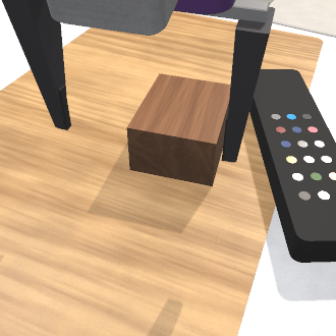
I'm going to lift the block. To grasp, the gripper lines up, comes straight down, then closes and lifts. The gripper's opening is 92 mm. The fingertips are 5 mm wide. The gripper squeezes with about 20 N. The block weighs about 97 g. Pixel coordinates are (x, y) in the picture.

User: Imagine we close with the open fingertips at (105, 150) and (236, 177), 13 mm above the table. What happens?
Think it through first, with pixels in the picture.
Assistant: Way in: clear.
The fingers overlap it by 25 mm from their tips.
Width at the pads: 58 mm
Once gripped, the pads press on it head-on.
Weight: about 97 g
Center of mass: (183, 125), 35 mm horizontally from the middle of where it's gripped
The pads can hold that.
Answer: It's held firmly, and lifts cleanly.
